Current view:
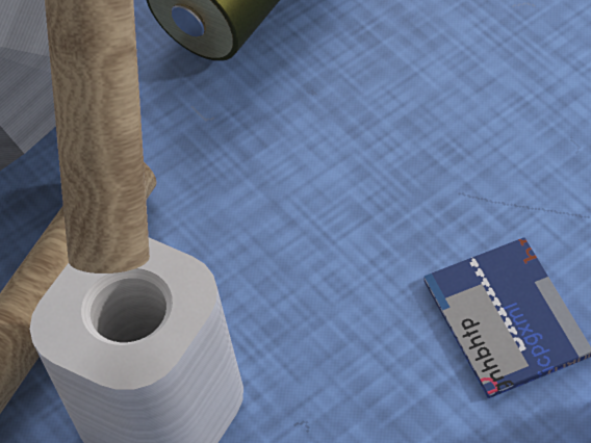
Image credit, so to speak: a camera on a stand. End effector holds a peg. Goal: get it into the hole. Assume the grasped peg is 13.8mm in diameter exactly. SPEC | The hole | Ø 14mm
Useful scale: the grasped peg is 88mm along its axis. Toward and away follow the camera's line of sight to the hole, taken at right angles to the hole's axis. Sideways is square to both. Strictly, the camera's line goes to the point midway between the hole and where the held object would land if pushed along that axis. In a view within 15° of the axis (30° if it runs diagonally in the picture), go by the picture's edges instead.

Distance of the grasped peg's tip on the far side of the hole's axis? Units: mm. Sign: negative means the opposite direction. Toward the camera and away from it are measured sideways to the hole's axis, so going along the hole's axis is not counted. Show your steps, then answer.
Bottom at (109,258), hole at (126,305)
Gap along the axis ≈ 15.2 mm
Pushed straight in, it lands at (126,305)
Its miss has a component of 0.0 px closer to the camera
Scale that way ≈ 4.52 px/mm
Offset = 0.0 / 4.52 = 0.0 mm
Final answer: 0.0

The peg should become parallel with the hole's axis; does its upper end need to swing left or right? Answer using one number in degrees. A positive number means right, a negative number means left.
-15

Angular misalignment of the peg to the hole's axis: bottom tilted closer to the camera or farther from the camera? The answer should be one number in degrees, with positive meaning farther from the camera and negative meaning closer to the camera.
-31

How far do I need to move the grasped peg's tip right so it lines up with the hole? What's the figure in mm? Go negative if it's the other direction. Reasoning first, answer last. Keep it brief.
Bottom at (109,258), hole at (126,305)
Gap along the axis ≈ 15.2 mm
Pushed straight in, it lands at (126,305)
Its miss has a component of 0.0 px left
Scale that way ≈ 5.56 px/mm
Offset = 0.0 / 5.56 = 0.0 mm
Final answer: 0.0
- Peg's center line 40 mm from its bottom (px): (91,25)
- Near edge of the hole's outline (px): (138,335)
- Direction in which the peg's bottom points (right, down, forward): [-0.02, 0.90, 0.44]
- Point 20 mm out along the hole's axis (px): (103,242)
